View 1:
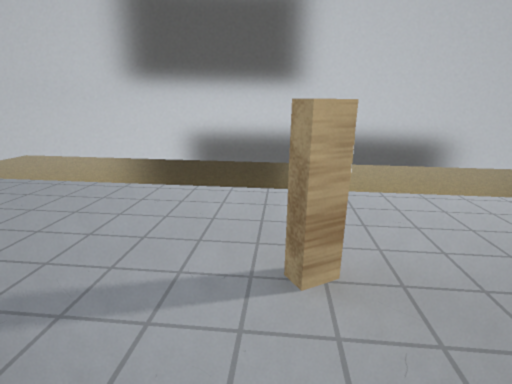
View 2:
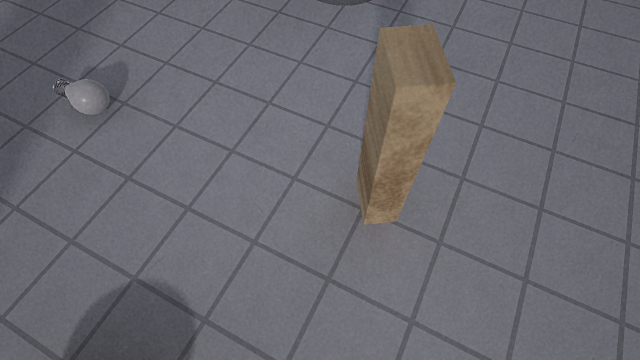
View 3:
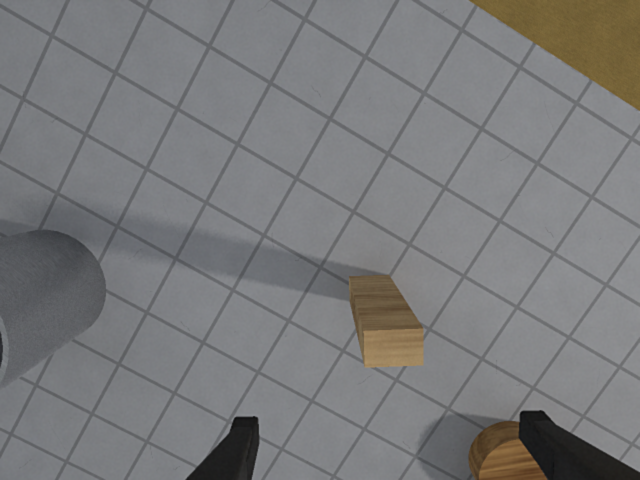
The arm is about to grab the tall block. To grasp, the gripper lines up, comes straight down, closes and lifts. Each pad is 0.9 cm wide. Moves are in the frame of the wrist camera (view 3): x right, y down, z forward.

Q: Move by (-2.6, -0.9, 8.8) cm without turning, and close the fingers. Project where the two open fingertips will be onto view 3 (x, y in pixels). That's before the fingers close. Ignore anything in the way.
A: (234, 348) and (402, 344)

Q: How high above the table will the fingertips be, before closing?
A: 8.7 cm

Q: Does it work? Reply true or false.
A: false
